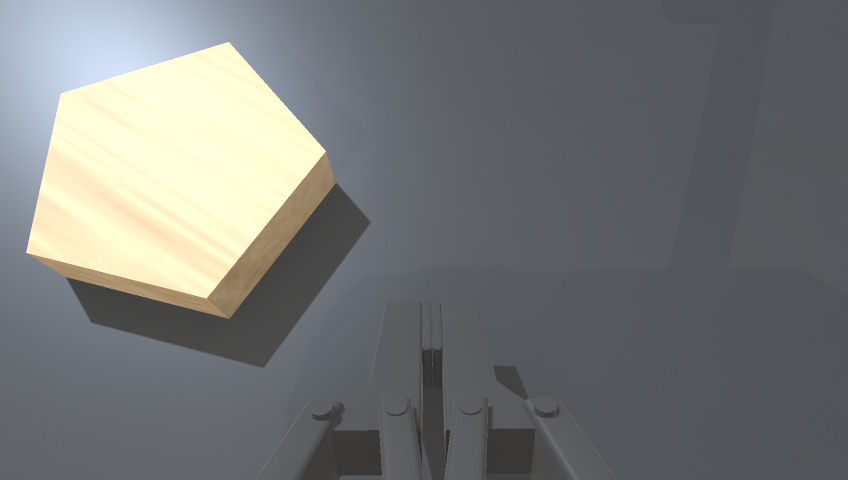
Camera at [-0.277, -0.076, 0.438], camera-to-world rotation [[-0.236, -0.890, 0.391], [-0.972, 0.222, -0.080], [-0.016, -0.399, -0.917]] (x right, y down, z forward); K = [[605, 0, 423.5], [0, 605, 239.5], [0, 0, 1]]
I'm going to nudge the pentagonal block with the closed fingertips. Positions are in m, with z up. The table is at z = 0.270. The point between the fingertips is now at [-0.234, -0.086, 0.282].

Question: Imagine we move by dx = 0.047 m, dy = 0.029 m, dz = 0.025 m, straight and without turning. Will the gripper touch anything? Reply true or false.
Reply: false

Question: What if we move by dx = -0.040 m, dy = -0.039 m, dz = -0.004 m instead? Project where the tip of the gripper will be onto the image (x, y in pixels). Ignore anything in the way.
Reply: [620, 442]

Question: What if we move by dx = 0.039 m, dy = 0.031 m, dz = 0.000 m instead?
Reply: [295, 217]
